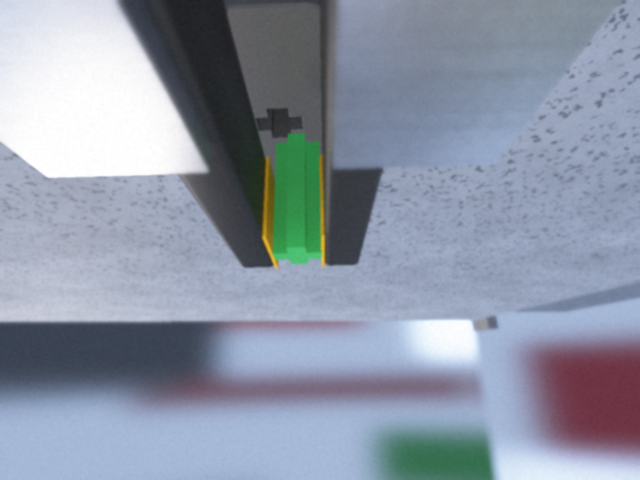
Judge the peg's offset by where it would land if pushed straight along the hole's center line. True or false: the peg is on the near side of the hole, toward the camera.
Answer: True
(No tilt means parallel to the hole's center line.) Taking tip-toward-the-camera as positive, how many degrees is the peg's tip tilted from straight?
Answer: -2.4 degrees
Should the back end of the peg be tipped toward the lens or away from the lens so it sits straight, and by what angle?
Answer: Away from the lens, 2.4°
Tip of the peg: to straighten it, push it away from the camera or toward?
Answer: Toward
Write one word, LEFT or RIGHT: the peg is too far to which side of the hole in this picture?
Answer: RIGHT
